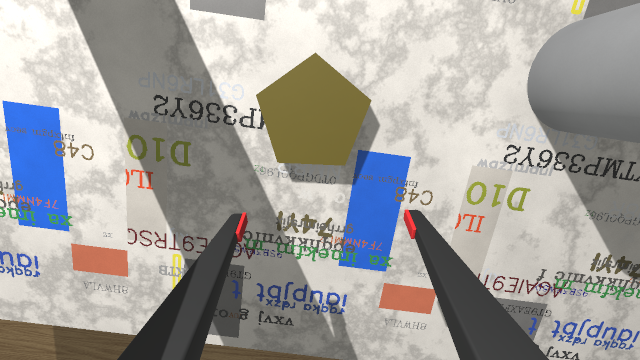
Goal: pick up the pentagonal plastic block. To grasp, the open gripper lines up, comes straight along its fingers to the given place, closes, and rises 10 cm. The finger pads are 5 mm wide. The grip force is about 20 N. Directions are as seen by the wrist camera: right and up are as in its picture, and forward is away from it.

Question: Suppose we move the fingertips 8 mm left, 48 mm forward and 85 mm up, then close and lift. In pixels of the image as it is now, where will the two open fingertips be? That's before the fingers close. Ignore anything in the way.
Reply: (252, 70) and (369, 67)

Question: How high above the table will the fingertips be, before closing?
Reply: 21 mm

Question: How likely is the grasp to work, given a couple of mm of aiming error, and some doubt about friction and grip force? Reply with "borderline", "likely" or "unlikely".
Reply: unlikely

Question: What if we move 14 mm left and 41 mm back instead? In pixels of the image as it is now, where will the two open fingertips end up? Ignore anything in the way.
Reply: (177, 231) and (396, 227)

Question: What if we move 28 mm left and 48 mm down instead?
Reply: (186, 321) and (343, 318)

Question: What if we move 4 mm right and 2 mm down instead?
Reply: (255, 221) and (412, 218)

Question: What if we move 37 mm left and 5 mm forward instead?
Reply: (171, 215) and (322, 212)

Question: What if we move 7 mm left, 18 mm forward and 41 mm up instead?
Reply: (241, 133) and (380, 130)

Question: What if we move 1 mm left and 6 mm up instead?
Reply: (244, 204) and (400, 201)

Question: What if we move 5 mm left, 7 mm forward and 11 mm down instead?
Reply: (240, 237) and (388, 234)
